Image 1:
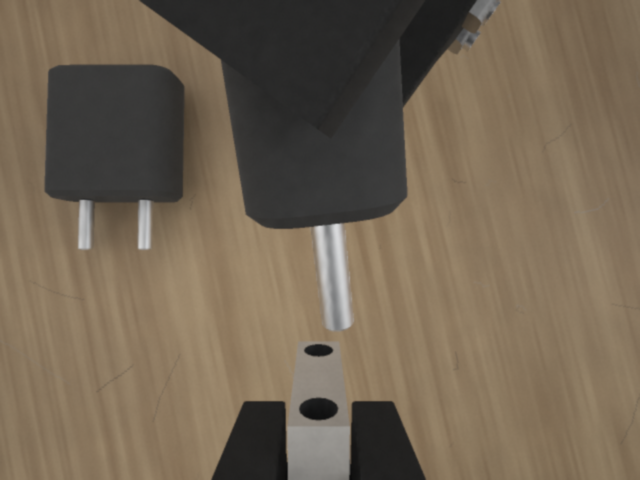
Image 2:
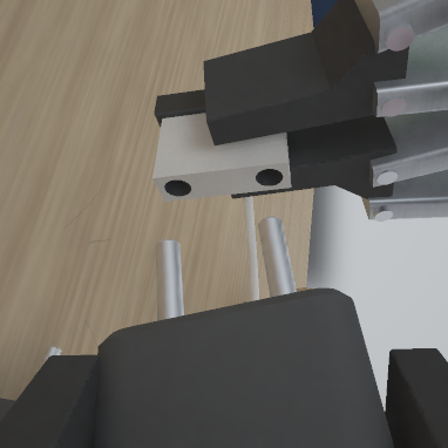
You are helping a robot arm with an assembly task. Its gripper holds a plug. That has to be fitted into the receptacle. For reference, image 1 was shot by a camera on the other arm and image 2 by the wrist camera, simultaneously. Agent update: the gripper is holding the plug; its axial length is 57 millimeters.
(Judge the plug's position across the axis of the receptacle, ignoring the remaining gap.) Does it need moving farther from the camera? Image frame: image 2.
Yes.
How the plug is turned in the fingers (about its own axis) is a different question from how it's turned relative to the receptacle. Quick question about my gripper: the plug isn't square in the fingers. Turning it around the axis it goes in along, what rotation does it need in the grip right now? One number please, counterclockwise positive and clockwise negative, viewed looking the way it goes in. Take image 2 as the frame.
-11°
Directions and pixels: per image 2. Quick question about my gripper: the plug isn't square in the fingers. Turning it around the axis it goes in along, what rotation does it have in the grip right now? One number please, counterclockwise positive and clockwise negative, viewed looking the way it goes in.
11°
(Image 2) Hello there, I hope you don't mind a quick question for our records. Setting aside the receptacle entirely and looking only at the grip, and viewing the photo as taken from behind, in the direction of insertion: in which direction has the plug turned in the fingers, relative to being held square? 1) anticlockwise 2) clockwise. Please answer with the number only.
1
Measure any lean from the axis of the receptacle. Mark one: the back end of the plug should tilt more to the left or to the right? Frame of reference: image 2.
left
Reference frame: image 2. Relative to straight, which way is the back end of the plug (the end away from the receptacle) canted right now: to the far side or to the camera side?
Far side
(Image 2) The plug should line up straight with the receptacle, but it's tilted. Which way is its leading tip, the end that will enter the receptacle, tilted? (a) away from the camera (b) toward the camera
b
